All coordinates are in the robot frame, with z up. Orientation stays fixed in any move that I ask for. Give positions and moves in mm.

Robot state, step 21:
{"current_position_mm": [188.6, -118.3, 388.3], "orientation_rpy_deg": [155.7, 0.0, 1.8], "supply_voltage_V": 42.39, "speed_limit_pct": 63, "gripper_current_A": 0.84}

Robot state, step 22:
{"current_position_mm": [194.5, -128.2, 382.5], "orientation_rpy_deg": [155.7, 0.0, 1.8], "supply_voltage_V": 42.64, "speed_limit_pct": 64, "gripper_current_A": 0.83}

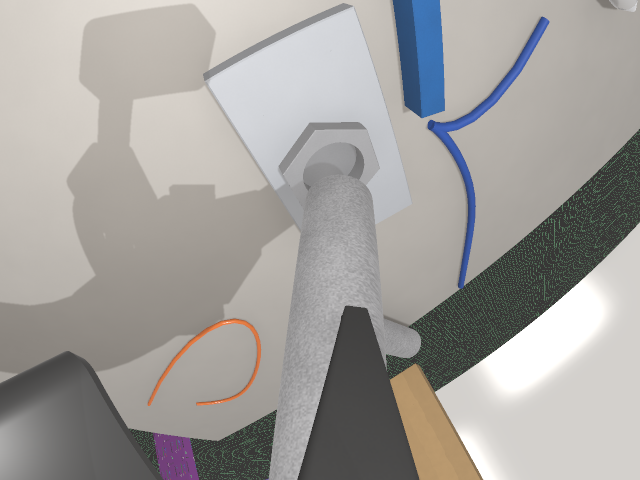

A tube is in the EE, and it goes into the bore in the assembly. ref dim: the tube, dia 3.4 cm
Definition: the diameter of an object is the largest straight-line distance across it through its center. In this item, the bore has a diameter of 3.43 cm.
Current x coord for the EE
194.5 mm
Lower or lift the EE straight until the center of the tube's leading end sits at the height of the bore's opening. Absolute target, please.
[194.5, -128.2, 367.9]
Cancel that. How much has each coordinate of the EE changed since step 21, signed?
[5.9, -9.9, -5.8]
